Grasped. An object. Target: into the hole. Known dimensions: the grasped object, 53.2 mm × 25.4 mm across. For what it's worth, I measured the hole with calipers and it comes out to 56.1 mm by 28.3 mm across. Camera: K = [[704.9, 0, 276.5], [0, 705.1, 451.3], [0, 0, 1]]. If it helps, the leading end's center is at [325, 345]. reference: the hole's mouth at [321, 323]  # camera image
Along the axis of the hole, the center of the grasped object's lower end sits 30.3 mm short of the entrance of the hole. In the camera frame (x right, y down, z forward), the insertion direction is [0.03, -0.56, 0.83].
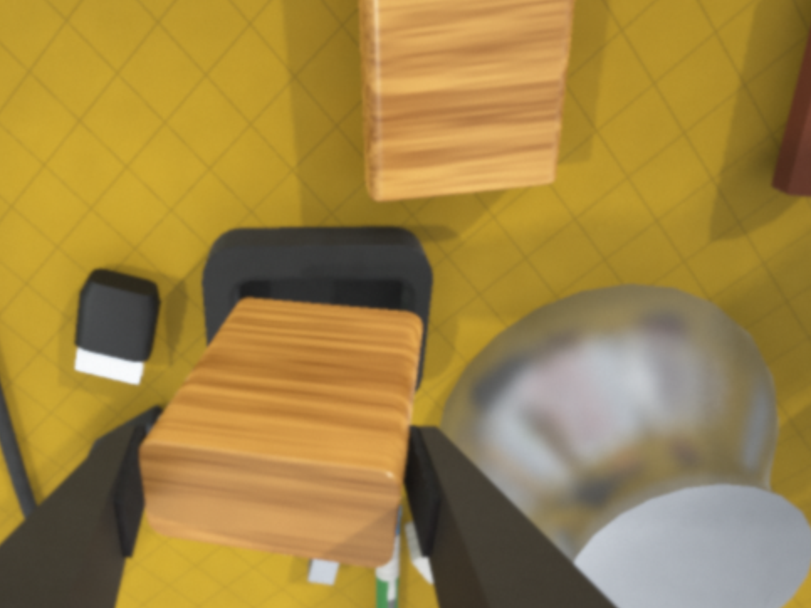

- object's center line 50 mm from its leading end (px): [290, 440]
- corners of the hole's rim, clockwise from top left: [233, 282], [411, 281], [403, 362], [238, 362]
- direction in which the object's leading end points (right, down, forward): [0.22, -0.56, 0.80]
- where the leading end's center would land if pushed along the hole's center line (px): [322, 305]
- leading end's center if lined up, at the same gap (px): [323, 365]
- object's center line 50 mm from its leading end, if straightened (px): [331, 441]

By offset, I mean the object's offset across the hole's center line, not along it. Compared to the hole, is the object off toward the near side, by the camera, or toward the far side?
Toward the near side, 6.4 mm.

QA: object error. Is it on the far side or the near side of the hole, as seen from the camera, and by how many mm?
Near side, 6.4 mm

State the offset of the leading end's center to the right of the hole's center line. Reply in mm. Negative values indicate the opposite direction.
+0.9

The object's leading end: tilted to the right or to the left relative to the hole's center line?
right

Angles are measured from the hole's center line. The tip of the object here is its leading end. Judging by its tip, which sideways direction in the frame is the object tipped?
Right

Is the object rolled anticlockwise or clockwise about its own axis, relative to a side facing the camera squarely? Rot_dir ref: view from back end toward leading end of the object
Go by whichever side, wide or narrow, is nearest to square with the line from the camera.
anticlockwise
